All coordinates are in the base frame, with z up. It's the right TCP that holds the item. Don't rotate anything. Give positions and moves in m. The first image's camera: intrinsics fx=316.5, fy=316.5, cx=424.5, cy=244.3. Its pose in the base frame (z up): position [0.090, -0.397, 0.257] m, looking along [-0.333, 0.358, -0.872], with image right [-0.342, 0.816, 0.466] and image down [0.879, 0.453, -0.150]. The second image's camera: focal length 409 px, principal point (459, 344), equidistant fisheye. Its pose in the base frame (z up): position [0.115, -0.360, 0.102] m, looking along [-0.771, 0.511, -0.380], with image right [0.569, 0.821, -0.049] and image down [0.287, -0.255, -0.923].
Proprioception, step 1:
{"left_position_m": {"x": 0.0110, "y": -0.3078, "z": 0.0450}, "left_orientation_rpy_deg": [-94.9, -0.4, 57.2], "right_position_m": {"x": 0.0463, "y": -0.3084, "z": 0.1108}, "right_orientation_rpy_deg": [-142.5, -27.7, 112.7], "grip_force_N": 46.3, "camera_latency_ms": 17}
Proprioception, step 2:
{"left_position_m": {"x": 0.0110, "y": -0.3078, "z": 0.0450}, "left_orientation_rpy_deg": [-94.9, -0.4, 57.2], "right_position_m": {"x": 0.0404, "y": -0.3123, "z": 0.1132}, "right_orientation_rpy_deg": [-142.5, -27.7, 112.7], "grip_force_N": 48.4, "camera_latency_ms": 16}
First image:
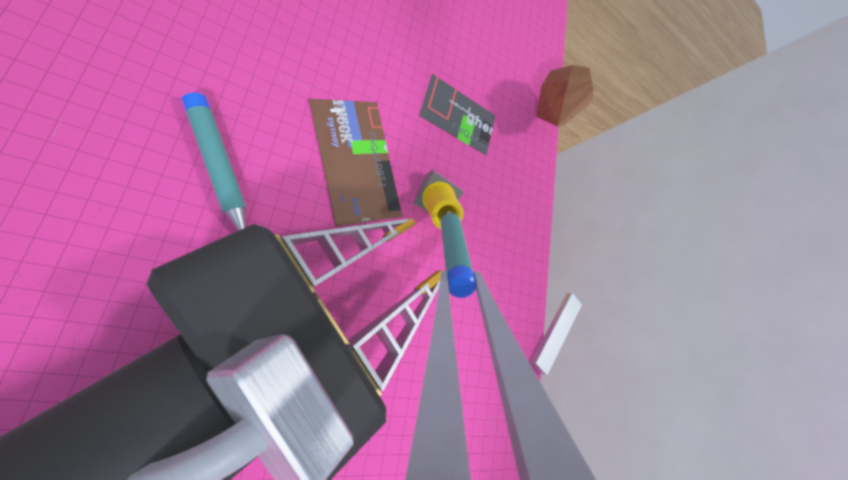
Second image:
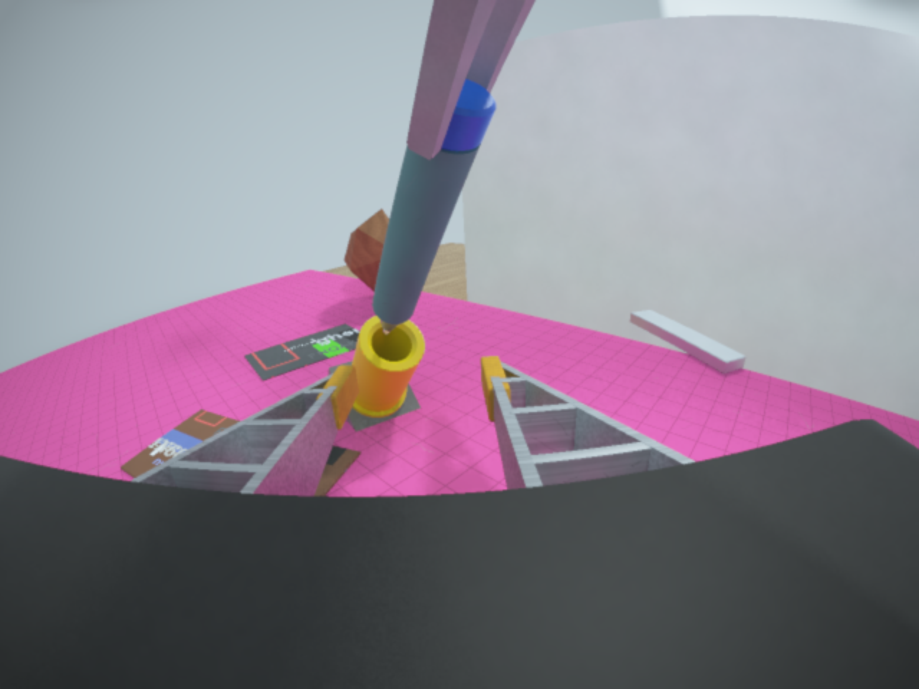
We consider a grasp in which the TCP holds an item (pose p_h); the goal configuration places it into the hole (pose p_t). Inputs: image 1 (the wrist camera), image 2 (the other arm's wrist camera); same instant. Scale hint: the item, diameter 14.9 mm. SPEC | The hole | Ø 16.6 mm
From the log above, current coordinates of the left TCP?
{"x": 0.0110, "y": -0.3078, "z": 0.0450}
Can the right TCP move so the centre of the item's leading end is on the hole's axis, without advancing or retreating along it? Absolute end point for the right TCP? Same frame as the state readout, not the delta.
{"x": 0.0429, "y": -0.3104, "z": 0.1111}
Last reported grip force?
48.4 N
